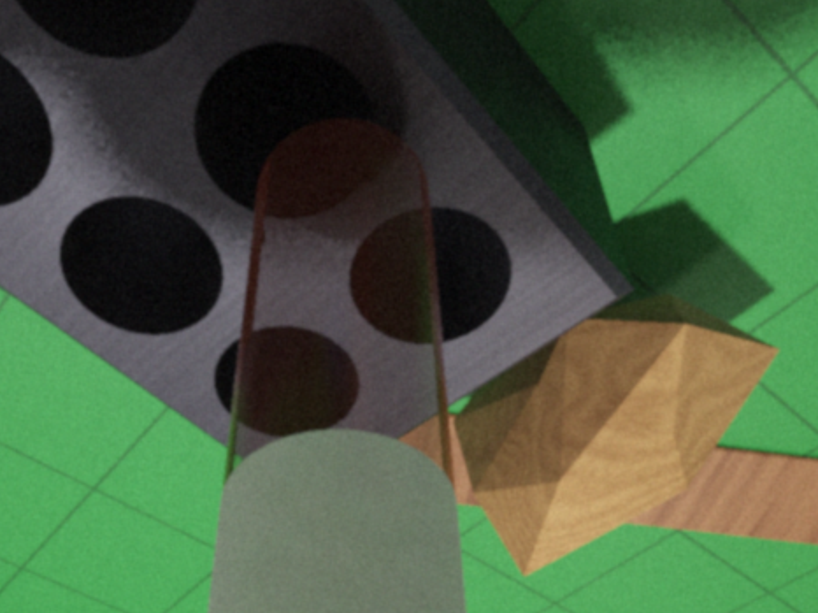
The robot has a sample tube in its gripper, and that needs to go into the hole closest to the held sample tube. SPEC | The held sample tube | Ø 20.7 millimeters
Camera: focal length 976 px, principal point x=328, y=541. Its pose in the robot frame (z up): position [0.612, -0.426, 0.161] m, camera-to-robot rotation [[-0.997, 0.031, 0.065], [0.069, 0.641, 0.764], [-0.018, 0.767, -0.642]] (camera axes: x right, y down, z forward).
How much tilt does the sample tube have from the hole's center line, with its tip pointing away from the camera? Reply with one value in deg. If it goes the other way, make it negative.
-1
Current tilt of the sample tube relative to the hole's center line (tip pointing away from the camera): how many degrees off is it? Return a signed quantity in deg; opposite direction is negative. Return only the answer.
-1
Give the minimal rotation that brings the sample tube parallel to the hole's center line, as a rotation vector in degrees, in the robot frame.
[1, 0, 0]
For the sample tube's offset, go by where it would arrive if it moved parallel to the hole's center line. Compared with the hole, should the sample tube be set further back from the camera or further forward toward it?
Further forward
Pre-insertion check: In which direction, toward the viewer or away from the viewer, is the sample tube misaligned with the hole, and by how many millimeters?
Away from the viewer, 4.1 mm
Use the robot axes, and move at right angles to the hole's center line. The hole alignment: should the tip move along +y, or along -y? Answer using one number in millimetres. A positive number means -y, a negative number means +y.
5.0
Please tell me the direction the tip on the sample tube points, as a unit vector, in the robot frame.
[0.00, -0.01, -1.00]
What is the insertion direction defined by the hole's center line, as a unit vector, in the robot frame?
[0.00, 0.00, -1.00]
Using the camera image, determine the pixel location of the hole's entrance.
x=285, y=136
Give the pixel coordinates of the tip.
x=343, y=197
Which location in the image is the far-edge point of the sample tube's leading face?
x=337, y=263
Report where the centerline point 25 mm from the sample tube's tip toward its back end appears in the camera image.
x=341, y=329
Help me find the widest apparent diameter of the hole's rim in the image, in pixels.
184
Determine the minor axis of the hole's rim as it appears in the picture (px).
173
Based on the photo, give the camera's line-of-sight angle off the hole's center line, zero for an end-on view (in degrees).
28
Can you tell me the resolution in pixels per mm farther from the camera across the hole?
7.9
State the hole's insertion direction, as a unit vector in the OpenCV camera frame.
[0.02, -0.77, 0.64]
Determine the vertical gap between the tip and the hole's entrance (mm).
5.8
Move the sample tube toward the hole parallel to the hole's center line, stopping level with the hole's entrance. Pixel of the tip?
x=343, y=172
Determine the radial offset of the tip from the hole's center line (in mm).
8.4
